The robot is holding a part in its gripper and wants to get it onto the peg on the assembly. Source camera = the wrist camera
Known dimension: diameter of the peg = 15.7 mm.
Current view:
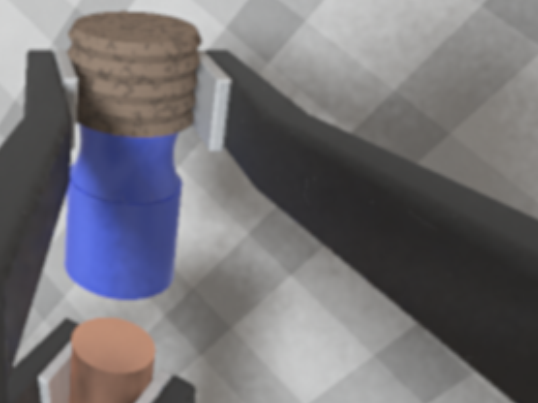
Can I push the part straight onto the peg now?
Yes. It's lined up and straight, so guide it straight on.
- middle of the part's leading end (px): (118, 268)
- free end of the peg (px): (113, 343)
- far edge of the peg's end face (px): (114, 317)
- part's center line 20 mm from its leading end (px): (124, 169)
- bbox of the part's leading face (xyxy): [64, 239, 173, 301]
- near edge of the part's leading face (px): (116, 300)
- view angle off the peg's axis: 52 deg
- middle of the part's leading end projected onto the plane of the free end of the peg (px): (113, 343)
